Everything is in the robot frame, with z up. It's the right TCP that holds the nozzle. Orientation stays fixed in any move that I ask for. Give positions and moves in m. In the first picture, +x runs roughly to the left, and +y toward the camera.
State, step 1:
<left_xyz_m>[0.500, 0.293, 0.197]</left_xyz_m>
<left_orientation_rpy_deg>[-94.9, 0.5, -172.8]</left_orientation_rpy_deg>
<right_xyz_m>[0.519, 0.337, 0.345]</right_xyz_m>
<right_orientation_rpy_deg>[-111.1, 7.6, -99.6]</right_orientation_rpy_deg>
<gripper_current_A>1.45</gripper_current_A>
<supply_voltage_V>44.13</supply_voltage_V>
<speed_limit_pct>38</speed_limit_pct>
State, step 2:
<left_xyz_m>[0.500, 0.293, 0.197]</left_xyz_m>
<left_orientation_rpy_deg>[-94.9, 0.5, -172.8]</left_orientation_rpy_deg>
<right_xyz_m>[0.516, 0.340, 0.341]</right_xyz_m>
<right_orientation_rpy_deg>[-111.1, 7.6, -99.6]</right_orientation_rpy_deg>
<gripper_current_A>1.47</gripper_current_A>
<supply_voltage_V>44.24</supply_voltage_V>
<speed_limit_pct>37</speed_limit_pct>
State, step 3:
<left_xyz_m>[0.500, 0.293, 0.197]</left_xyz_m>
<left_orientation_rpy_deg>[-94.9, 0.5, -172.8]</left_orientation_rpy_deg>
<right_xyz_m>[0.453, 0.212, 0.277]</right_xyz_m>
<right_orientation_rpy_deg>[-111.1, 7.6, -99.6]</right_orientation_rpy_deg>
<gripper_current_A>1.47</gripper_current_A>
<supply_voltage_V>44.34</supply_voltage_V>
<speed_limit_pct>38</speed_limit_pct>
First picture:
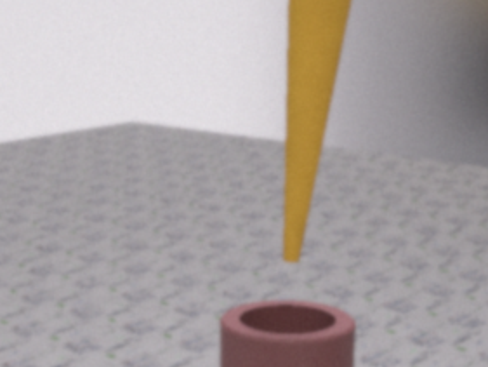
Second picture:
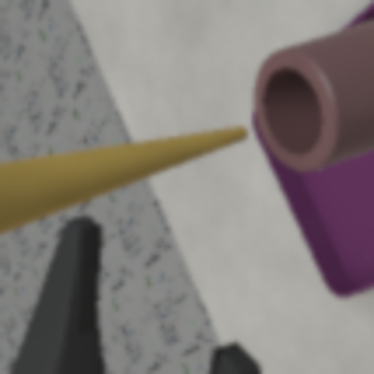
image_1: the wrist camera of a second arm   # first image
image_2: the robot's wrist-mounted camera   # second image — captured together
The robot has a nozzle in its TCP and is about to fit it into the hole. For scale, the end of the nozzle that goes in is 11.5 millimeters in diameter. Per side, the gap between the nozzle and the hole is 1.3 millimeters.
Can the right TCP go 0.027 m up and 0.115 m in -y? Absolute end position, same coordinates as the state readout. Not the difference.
[0.453, 0.097, 0.304]
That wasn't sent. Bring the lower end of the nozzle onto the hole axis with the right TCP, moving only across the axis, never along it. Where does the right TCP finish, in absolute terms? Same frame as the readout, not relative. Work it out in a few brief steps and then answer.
Now at [0.453, 0.212, 0.277]
Move by [0.000, -0.001, 0.000]
x: 0.453 + 0.000 = 0.453
y: 0.212 - 0.001 = 0.211
z: 0.277 + 0.000 = 0.277
Answer: [0.453, 0.211, 0.277]
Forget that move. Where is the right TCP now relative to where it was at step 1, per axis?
[-0.066, -0.125, -0.068]
